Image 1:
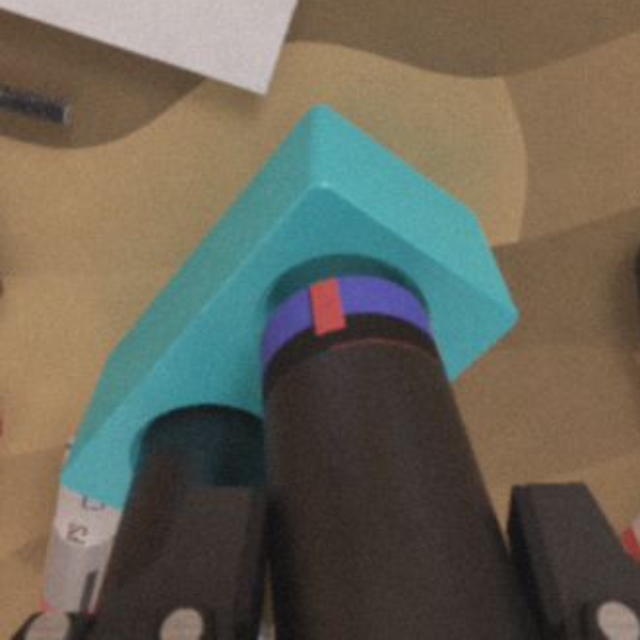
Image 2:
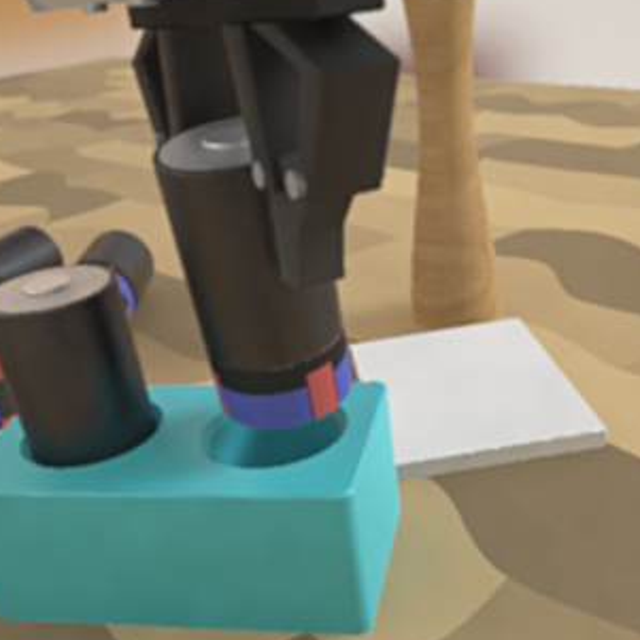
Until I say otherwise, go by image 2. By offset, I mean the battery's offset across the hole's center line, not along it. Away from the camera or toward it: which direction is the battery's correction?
Toward the camera.
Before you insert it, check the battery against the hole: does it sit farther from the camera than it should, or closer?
Farther
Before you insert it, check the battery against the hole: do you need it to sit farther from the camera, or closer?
Closer
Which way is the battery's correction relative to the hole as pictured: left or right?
Left
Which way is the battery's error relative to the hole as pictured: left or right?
Right
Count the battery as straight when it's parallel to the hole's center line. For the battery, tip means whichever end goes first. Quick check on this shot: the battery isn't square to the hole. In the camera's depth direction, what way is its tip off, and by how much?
Away from the camera, 7°
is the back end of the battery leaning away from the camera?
no
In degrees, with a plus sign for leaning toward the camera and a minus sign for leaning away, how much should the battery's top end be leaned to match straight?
-7°
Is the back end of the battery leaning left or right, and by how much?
Left, 2°
